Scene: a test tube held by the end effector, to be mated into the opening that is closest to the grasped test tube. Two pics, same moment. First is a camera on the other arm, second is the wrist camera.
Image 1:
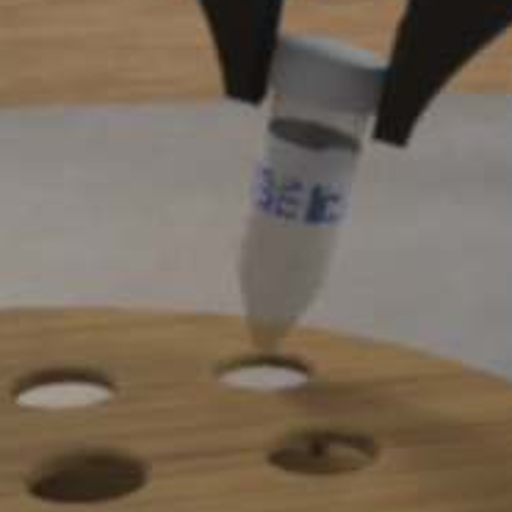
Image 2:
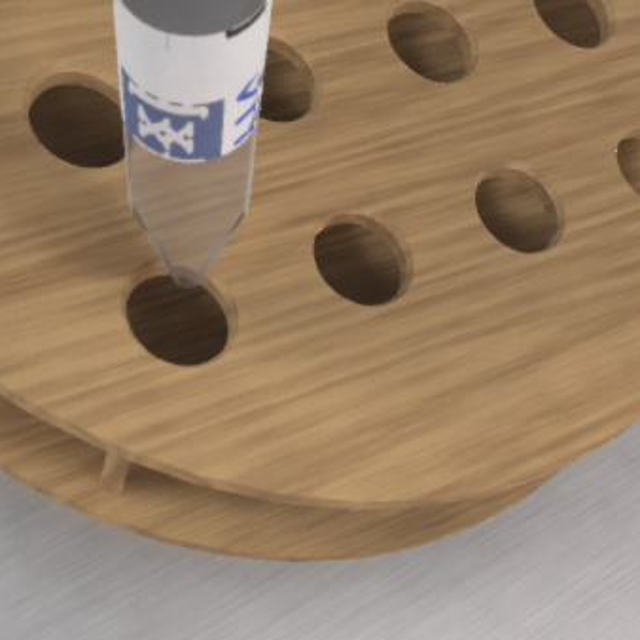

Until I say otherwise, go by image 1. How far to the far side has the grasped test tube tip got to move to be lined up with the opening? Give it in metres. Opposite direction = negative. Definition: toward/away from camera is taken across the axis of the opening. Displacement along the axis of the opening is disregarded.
0.0021
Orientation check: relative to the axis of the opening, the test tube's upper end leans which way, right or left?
Right
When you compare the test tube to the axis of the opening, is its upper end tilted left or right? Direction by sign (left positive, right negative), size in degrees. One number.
-12
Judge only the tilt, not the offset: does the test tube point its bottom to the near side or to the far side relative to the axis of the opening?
Far side
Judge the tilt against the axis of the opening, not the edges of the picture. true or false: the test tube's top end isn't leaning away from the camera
true
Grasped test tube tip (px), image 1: x=263, y=346
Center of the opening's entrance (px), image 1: x=264, y=369
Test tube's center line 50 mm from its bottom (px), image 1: x=319, y=116
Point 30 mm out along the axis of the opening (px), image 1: x=265, y=231
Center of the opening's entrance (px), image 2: x=180, y=311
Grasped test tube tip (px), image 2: x=187, y=276
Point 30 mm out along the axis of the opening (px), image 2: x=227, y=169
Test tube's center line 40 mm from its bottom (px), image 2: x=191, y=29
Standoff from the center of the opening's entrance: 0.0059 m
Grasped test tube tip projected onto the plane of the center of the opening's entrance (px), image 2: x=180, y=300
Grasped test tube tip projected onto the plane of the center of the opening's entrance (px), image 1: x=263, y=372
